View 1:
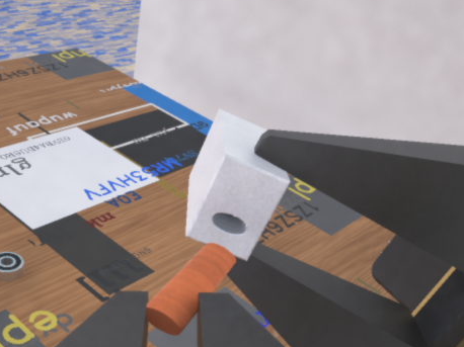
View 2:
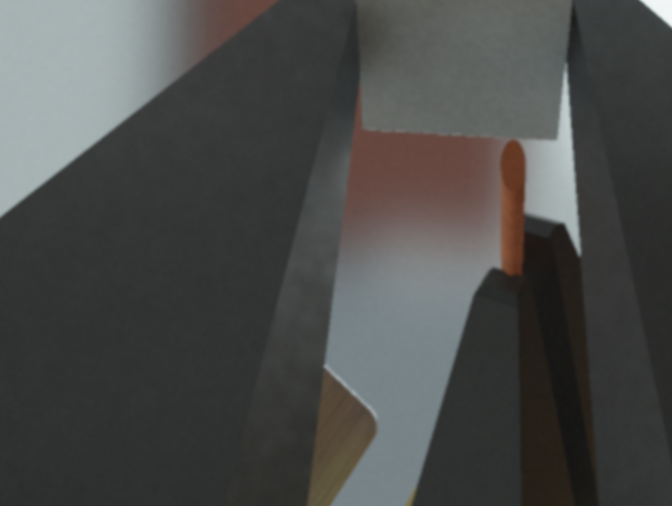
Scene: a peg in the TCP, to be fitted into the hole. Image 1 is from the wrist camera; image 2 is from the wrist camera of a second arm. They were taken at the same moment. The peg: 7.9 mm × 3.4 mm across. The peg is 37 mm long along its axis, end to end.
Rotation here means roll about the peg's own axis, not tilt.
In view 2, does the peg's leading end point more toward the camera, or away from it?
toward
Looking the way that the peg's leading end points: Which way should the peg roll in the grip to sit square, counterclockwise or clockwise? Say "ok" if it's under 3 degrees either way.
counterclockwise
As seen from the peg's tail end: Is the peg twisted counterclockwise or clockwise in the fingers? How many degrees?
24 degrees clockwise
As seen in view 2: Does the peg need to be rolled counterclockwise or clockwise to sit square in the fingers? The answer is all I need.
clockwise
